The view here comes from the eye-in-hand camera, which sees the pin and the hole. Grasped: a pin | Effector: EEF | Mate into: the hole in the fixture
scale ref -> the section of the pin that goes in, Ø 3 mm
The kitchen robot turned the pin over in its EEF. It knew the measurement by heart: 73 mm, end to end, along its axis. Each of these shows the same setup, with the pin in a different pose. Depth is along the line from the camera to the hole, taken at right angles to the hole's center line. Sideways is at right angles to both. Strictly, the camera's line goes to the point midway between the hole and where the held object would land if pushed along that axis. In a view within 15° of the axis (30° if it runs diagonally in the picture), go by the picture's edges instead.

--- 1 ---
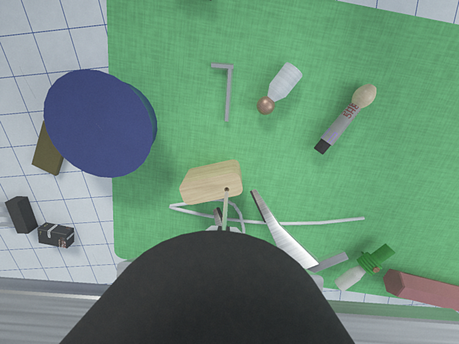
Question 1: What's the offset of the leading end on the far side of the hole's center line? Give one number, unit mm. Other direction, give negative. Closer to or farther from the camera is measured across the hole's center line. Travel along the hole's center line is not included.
0.0

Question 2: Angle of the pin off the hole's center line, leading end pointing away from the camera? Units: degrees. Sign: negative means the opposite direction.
0
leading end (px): [226, 190]
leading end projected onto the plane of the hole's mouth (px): [226, 189]

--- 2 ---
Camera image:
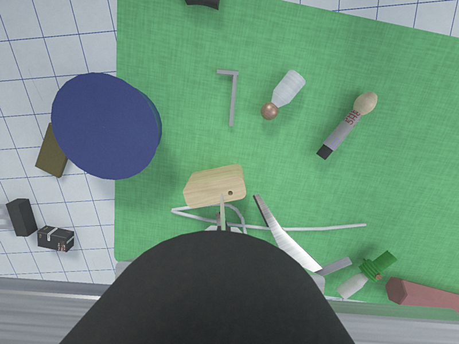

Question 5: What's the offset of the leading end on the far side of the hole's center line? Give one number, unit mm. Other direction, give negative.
-0.2

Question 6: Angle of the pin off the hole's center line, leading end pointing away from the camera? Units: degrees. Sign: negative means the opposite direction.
1
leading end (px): [221, 193]
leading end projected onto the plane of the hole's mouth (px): [221, 192]

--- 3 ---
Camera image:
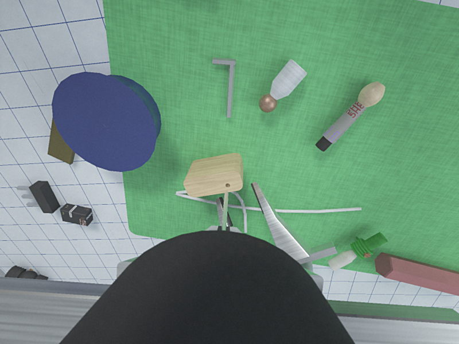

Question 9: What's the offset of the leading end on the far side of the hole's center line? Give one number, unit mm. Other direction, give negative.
-3.6

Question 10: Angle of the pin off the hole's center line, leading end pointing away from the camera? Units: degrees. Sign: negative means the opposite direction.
10
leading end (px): [226, 190]
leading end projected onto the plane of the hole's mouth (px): [227, 182]

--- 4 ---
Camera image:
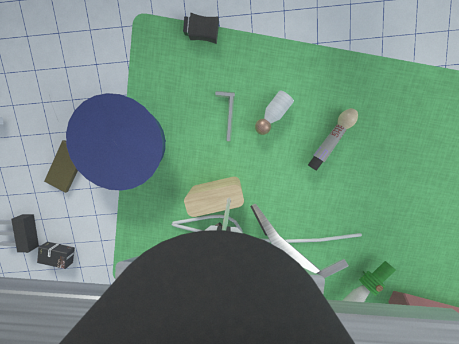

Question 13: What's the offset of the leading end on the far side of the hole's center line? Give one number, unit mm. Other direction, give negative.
-6.7

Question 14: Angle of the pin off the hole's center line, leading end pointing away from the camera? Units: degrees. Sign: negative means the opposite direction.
-4
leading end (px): [229, 197]
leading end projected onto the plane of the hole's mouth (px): [229, 193]

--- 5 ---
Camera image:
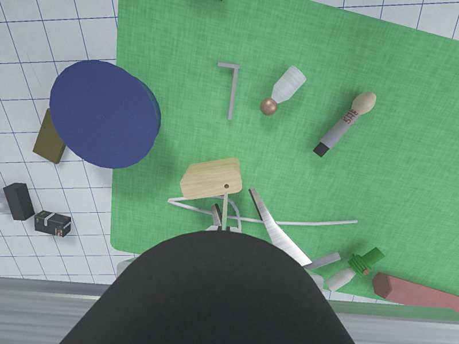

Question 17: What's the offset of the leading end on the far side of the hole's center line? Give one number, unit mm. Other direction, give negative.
1.7

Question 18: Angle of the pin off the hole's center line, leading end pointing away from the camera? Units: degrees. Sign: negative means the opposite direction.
1
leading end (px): [226, 191]
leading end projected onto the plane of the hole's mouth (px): [226, 188]

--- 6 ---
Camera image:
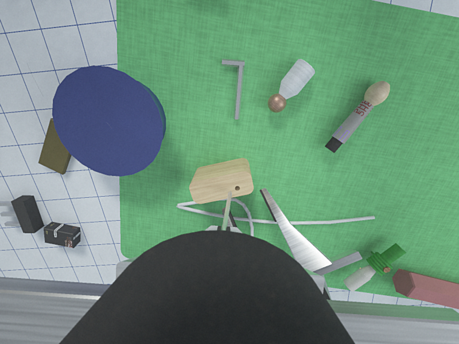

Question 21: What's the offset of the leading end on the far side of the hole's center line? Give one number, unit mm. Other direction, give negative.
2.1

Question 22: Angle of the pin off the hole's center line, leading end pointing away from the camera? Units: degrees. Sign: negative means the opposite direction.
0
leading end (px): [230, 190]
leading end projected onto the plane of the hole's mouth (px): [230, 190]

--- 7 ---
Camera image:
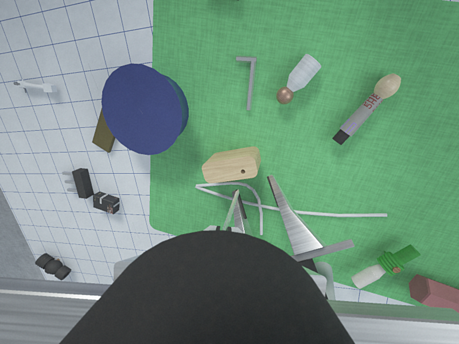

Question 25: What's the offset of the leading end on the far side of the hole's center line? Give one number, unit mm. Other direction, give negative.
5.1

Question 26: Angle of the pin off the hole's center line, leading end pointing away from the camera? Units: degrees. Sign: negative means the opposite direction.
-1
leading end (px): [238, 189]
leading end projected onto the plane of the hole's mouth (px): [243, 177]

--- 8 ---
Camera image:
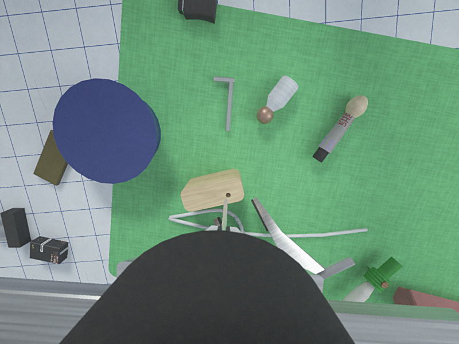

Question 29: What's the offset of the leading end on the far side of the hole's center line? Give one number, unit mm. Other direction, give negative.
3.3

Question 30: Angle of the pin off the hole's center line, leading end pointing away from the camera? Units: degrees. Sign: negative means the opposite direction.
0
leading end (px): [226, 198]
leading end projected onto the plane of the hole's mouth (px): [226, 198]
